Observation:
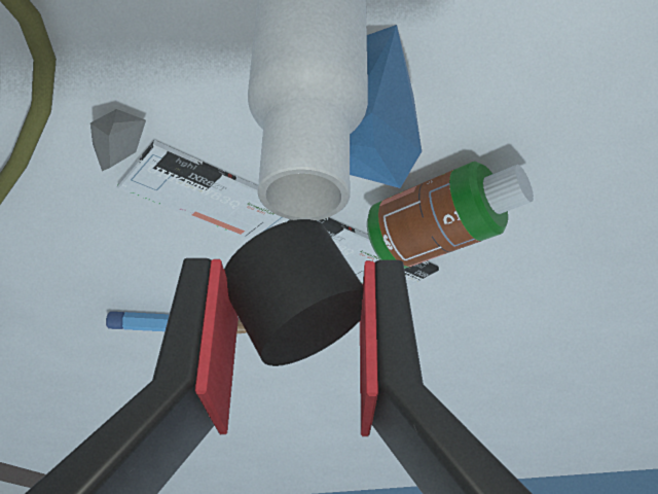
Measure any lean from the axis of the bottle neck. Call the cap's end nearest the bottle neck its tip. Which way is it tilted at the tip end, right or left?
left
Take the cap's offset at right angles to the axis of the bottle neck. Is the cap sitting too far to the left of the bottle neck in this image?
Yes
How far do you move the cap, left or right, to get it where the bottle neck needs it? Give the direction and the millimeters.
4 mm right
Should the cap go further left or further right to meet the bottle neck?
right
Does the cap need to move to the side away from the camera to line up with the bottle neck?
No
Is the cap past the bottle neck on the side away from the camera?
Yes
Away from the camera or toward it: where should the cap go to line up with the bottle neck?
Toward it
